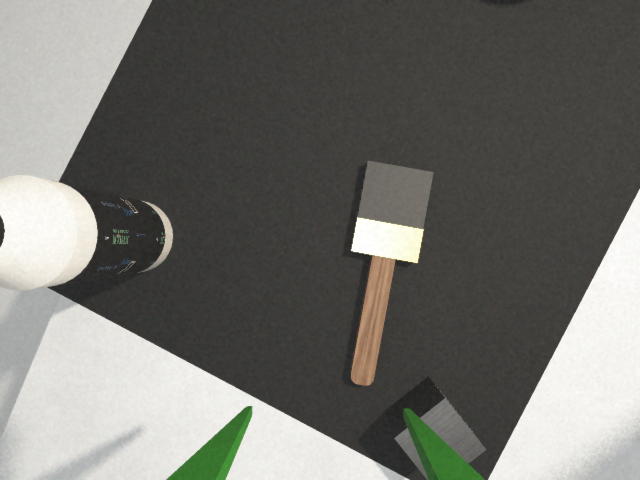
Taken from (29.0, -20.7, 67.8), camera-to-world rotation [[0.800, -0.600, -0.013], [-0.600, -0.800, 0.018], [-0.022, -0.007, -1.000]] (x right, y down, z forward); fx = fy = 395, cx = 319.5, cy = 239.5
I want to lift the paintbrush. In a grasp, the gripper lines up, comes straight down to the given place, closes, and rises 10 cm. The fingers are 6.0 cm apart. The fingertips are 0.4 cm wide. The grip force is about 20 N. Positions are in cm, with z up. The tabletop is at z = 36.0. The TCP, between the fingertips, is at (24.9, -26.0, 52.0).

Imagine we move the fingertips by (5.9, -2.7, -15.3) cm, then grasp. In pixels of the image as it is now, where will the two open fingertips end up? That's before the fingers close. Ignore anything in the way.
(371, 310) and (448, 310)

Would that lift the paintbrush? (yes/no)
no

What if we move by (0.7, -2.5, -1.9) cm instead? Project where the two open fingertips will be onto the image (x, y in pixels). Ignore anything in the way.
(306, 427) and (441, 429)

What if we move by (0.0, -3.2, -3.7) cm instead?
(305, 430) and (427, 432)
